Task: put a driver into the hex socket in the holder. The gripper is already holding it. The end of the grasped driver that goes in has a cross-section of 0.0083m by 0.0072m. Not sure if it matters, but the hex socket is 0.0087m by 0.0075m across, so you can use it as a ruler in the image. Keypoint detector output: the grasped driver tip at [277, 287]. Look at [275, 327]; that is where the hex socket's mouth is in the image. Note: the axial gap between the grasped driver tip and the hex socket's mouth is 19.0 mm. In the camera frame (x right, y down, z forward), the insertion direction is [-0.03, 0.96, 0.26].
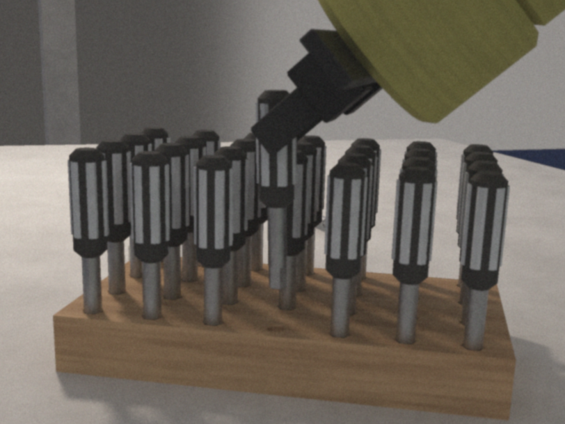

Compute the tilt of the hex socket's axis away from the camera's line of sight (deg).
68.5°
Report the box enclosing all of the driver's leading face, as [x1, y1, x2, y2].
[270, 284, 285, 289]
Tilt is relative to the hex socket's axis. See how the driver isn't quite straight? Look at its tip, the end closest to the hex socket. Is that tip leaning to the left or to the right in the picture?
Right
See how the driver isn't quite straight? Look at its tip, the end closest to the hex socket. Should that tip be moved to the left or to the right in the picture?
Left
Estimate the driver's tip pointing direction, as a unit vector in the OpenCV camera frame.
[0.00, 0.97, 0.26]
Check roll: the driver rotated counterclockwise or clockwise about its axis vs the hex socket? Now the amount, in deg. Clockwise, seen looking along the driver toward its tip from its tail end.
Clockwise, 6.5°
